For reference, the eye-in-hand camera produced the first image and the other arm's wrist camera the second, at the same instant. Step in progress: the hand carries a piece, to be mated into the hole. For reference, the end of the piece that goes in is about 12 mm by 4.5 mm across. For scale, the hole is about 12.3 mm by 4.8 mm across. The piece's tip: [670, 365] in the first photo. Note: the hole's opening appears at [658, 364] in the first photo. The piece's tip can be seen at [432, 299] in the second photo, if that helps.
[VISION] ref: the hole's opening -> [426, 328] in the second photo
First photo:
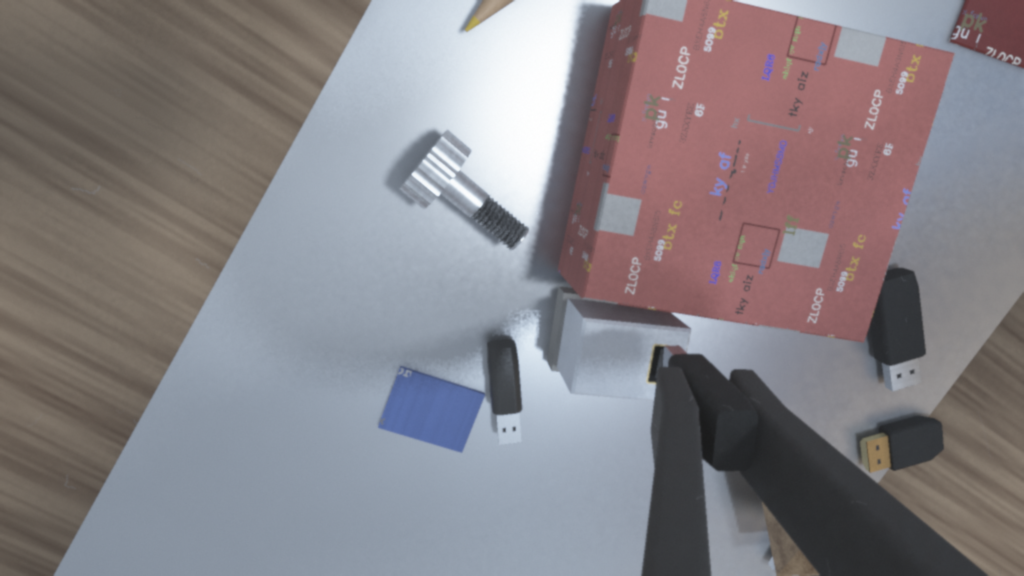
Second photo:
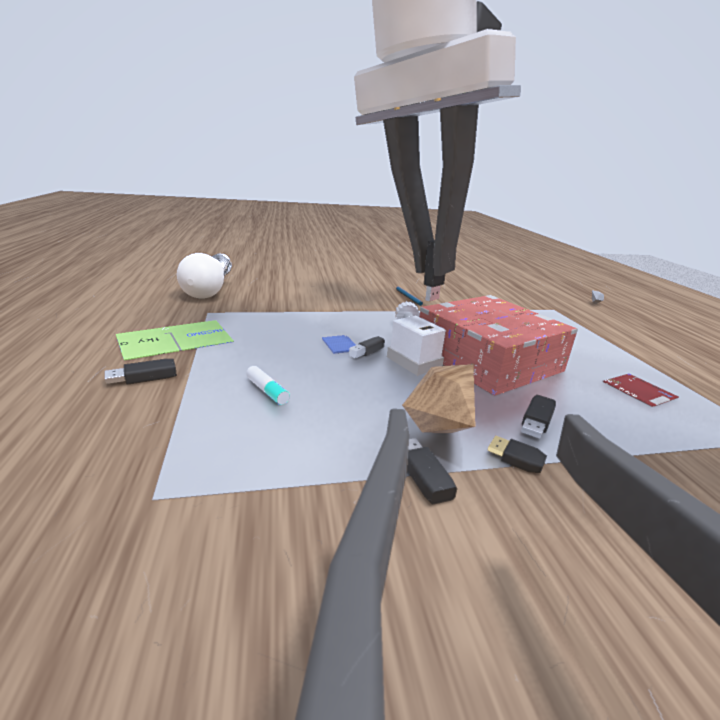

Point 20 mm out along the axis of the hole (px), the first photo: [681, 388]
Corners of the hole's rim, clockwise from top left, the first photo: [654, 345], [669, 346], [661, 383], [647, 382]
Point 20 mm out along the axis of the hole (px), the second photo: [430, 304]
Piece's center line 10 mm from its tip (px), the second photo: [433, 287]
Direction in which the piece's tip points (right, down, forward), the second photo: [-0.03, 0.90, 0.43]
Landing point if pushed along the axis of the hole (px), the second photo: [428, 324]
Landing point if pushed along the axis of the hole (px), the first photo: [646, 341]
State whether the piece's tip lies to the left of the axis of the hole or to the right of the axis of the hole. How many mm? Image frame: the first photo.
4.0 mm left
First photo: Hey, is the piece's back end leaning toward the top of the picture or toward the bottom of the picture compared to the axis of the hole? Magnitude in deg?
1° down
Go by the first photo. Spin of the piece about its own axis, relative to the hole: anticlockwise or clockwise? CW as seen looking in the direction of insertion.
Anticlockwise
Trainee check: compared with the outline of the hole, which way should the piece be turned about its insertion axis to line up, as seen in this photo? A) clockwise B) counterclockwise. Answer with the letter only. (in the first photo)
A
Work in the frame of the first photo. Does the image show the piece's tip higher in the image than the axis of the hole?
Yes
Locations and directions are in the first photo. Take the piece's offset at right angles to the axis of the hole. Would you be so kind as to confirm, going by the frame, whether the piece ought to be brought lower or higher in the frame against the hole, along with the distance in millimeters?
Lower, 7.7 mm
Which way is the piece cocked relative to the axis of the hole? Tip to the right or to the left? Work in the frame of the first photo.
Right
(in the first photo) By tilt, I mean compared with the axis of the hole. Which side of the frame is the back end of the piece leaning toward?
Left
